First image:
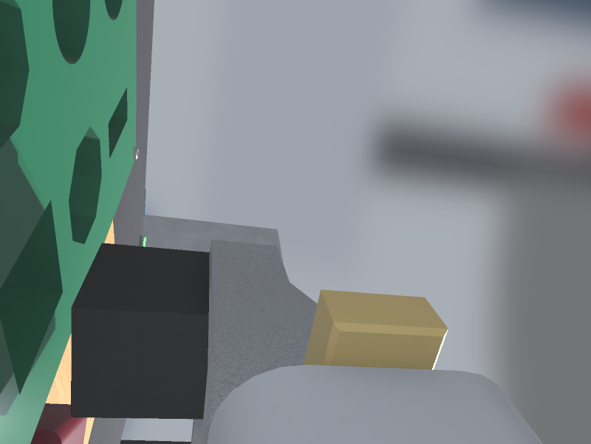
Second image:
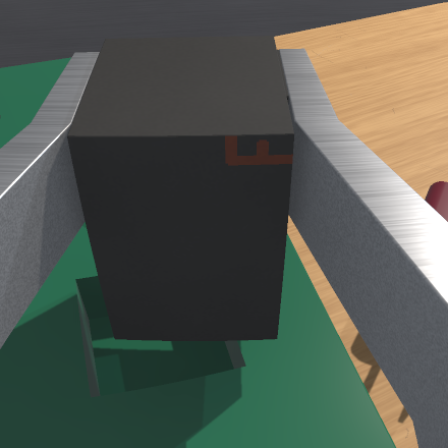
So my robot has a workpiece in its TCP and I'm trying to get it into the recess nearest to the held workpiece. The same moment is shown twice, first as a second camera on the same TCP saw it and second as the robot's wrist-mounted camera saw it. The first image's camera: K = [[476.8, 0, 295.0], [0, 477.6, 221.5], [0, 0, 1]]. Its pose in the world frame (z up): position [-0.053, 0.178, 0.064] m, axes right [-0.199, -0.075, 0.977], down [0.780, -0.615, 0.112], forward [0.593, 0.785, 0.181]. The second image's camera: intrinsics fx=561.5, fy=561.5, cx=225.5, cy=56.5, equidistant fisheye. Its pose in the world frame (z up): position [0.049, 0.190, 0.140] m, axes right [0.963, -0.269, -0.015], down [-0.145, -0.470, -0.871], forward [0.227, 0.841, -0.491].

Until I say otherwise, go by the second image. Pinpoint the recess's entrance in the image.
[153, 321]
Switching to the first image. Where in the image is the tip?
[87, 324]
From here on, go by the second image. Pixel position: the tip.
[197, 281]
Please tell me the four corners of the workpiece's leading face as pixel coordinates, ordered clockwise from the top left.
[131, 229], [266, 228], [277, 339], [114, 339]
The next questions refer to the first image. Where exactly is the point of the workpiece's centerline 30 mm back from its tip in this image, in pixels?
[193, 329]
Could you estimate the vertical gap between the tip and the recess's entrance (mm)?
12.1 mm
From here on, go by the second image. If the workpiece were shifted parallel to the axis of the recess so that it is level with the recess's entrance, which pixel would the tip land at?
[199, 309]
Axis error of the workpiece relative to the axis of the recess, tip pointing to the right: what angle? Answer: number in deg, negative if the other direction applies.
-1
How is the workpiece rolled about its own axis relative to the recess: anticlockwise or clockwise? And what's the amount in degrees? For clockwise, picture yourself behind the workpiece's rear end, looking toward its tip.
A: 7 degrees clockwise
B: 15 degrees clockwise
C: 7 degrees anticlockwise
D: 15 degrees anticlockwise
B
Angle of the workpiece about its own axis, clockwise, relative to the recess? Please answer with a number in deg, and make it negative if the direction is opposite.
+15
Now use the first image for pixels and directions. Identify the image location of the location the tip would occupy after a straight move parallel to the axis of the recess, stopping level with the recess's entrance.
[42, 321]
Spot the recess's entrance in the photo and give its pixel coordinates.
[35, 294]
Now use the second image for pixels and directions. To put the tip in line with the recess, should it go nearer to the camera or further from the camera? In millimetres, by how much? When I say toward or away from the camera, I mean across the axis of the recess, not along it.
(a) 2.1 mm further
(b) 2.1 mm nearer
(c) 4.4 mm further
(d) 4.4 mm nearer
b
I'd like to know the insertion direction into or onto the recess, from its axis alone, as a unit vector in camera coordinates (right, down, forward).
[0.02, 0.87, 0.49]
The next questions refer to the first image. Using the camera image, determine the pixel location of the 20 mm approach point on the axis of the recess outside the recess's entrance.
[114, 300]
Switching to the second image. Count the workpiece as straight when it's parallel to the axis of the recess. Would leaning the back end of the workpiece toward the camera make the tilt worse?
No
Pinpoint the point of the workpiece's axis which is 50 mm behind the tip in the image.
[185, 101]
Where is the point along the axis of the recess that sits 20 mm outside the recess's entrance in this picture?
[144, 272]
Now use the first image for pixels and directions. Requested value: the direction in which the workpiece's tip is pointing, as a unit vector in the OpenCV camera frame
[-0.97, -0.10, -0.22]
